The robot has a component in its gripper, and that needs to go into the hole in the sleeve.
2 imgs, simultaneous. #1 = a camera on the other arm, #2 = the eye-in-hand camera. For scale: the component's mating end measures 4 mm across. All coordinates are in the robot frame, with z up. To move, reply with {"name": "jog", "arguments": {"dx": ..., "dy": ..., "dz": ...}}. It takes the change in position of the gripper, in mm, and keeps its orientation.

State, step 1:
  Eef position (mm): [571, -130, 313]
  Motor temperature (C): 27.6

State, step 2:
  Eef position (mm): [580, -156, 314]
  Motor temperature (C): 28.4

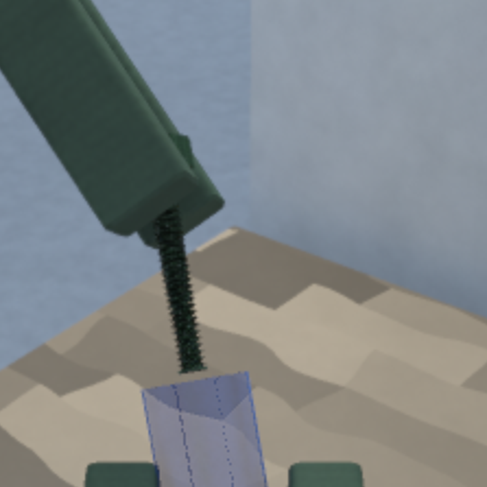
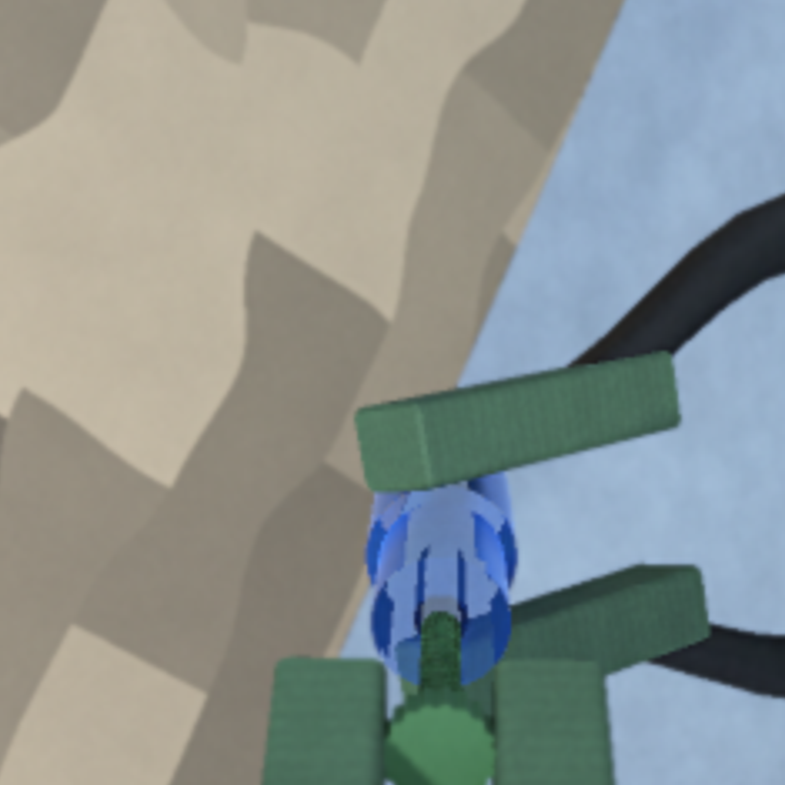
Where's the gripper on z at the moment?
314 mm
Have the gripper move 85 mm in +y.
{"name": "jog", "arguments": {"dx": 0, "dy": 85, "dz": 0}}
